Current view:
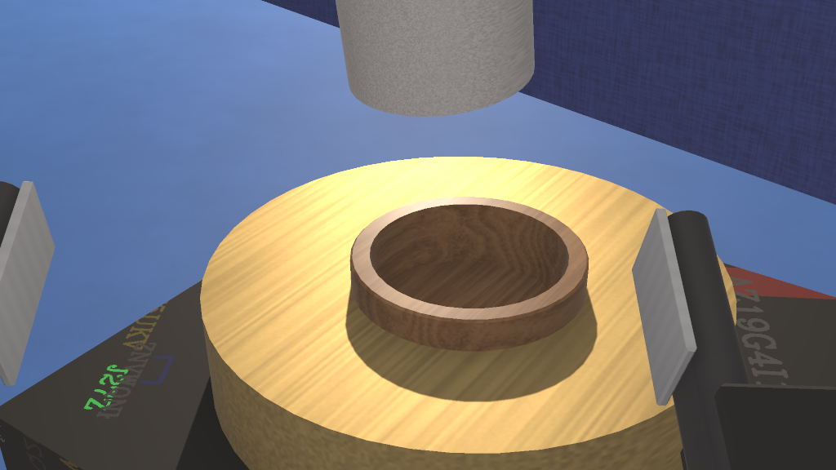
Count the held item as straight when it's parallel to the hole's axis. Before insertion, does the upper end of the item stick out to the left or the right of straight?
left
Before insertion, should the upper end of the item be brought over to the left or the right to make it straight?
right
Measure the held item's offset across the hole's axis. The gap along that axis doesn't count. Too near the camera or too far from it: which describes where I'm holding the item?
Too far from it.
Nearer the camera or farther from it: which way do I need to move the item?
Nearer the camera.
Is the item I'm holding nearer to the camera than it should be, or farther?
It's farther than it should be.
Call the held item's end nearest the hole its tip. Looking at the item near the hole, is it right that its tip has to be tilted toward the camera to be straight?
Yes
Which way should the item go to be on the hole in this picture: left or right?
right
